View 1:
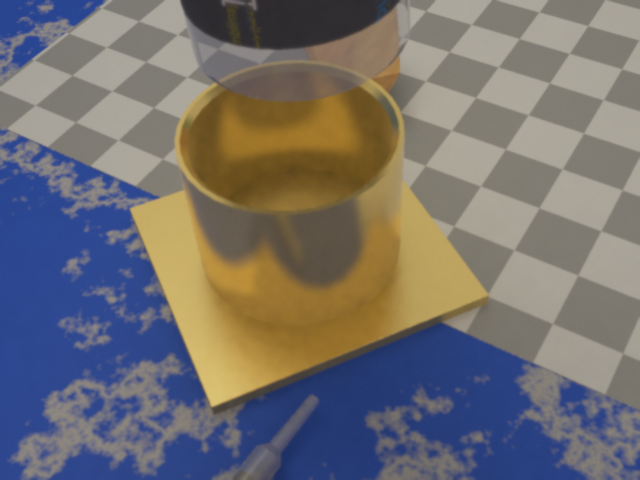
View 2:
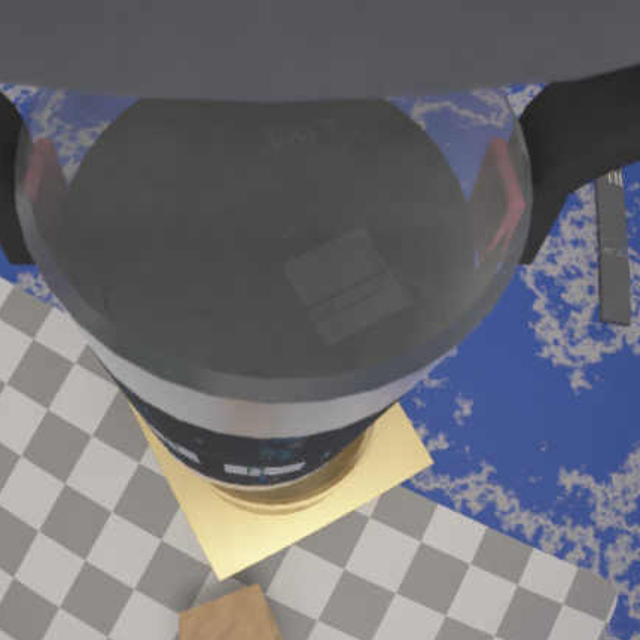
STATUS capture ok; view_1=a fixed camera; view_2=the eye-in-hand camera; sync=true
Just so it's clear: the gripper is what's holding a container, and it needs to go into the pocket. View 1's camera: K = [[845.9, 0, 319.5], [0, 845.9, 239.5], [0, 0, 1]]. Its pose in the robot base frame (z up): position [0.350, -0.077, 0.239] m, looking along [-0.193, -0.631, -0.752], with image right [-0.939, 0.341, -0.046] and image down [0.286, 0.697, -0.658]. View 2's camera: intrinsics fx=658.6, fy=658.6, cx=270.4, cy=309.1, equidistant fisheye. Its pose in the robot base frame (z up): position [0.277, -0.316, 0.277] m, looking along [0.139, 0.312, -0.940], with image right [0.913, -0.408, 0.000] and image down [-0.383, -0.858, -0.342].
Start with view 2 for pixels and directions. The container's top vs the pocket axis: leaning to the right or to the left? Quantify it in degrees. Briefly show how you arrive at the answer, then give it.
Leading end at [253, 381]
50 mm back along its center line: [258, 325]
If it were straight, that would be at [247, 325]
The difference has a component of 11.7 px to the right
At about 4.71 px/mm, that's 11.7 / 4.71 = 2.5 mm
Its top leans asin(2.5 / 50) = 3° that way, so its leading end points to the left
Answer: Right, 3°

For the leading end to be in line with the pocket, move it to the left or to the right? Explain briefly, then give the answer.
Leading end at [253, 381], pocket at [273, 401]
Gap along the axis ≈ 34.7 mm
Pushed straight in, it lands at [255, 406]
Its miss has a component of 17.8 px to the left
Scale that way ≈ 2.98 px/mm
Offset = 17.8 / 2.98 = 6.0 mm
Answer: Right

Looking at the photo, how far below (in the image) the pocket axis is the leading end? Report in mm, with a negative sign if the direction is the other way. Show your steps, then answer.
Leading end at [253, 381], pocket at [273, 401]
Gap along the axis ≈ 34.7 mm
Pushed straight in, it lands at [255, 406]
Its miss has a component of 4.9 px toward the bottom of the picture
Scale that way ≈ 2.91 px/mm
Offset = 4.9 / 2.91 = 1.7 mm
Answer: +1.7

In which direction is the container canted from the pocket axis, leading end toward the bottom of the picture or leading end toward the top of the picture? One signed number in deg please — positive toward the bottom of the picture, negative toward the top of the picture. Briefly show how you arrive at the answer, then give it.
Leading end at [253, 381]
50 mm back along its center line: [258, 325]
If it were straight, that would be at [247, 325]
The difference has a component of 0.1 px toward the bottom of the picture
At about 4.47 px/mm, that's 0.1 / 4.47 = 0.0 mm
Its top leans asin(0.0 / 50) = 0° that way
Answer: 0
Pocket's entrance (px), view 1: [289, 130]
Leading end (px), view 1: [301, 36]
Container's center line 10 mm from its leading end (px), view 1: [297, 6]
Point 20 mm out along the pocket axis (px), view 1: [284, 80]
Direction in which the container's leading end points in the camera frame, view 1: [0.10, 0.66, 0.75]
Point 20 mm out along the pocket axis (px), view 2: [273, 387]
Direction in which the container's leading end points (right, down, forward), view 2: [-0.05, 0.34, 0.94]
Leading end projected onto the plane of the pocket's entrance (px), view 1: [308, 127]

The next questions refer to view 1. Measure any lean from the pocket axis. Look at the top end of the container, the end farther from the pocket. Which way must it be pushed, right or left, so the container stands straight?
Right

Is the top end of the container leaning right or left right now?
Left
